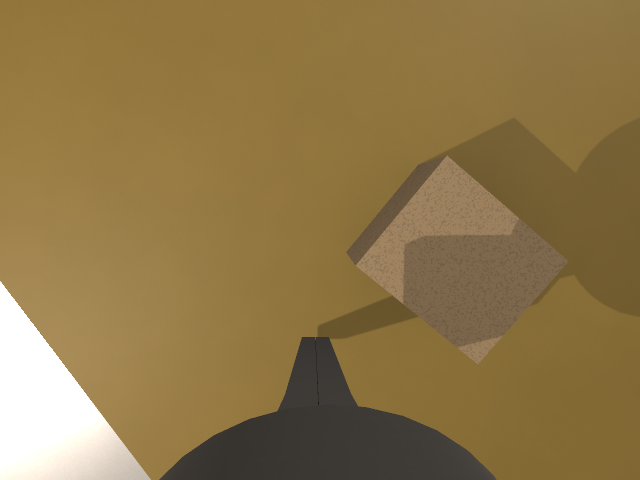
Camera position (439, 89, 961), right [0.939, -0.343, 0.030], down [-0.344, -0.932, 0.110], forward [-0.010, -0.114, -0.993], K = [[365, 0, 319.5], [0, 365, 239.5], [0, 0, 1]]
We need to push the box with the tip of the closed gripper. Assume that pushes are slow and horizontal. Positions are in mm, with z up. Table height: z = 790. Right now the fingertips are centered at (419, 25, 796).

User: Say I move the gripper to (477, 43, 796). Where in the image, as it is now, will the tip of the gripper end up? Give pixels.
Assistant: (419, 264)

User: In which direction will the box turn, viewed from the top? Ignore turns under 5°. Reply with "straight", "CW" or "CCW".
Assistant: straight
